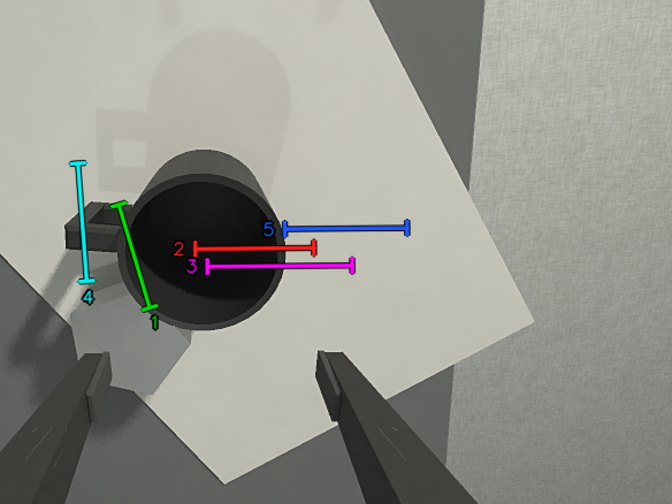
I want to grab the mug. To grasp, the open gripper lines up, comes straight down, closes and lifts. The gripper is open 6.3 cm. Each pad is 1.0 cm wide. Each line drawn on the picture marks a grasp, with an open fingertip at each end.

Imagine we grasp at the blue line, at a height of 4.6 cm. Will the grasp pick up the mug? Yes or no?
No
